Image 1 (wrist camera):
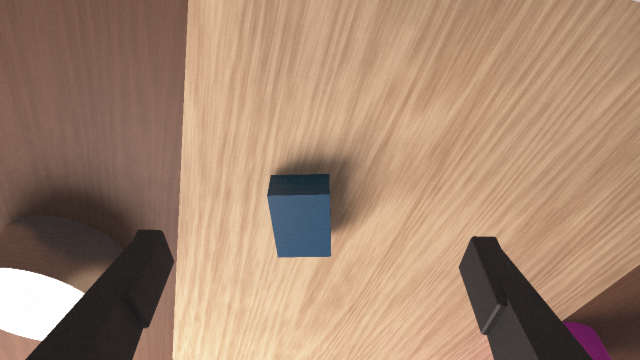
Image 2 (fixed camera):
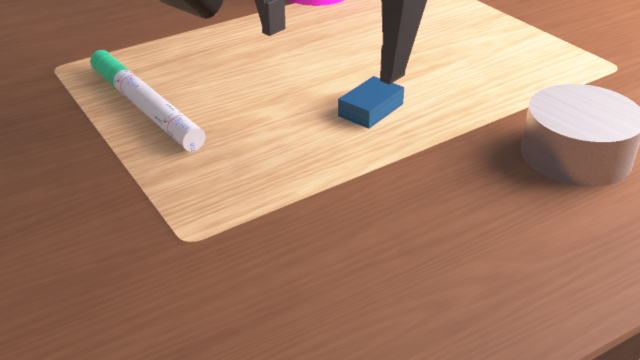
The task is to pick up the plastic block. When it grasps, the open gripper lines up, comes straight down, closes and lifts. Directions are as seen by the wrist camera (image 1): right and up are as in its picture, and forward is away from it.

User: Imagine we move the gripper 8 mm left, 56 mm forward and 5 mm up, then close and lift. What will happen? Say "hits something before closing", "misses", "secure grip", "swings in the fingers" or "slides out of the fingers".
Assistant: secure grip

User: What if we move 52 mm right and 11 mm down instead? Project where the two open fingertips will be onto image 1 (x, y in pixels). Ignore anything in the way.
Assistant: (338, 282) and (632, 287)

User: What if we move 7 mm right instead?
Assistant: (192, 246) and (486, 252)

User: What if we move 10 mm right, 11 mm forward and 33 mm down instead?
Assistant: (212, 338) and (481, 343)
